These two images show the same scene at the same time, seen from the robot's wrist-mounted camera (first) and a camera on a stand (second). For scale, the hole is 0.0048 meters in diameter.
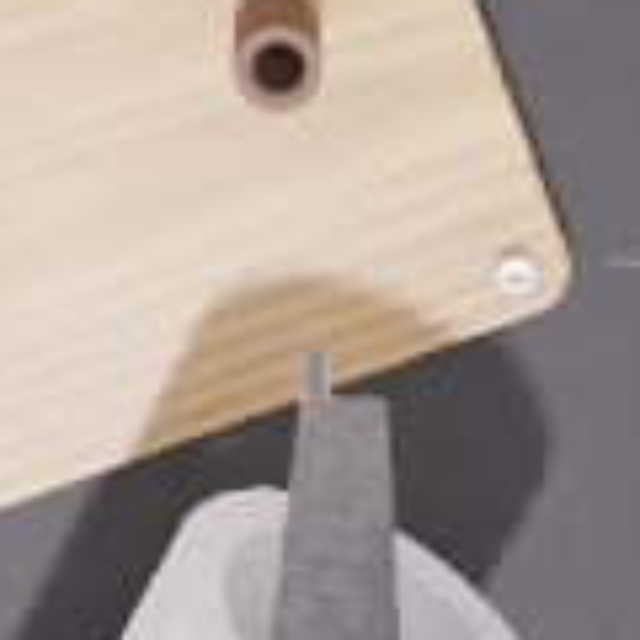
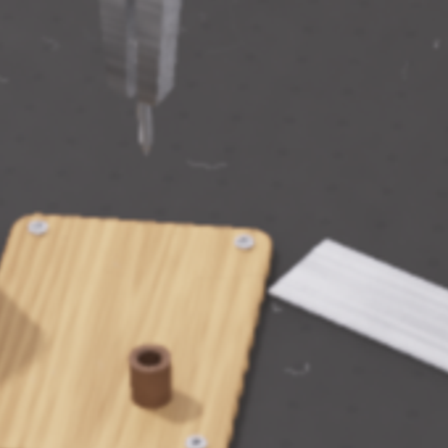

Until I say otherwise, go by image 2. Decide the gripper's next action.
Shift the gripped nail 1 mm left and 2 mm to the far side. Then slide it straight in.
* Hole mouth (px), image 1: (278, 70)
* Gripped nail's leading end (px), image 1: (310, 335)
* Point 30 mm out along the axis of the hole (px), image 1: (285, 227)
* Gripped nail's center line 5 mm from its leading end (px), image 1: (313, 376)
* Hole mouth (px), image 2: (149, 357)
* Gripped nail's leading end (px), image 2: (146, 154)
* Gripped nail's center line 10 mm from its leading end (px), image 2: (144, 109)
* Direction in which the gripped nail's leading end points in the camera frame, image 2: [0.11, 0.73, 0.67]
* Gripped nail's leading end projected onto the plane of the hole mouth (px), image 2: (156, 364)
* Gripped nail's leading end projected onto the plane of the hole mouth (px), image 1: (292, 47)
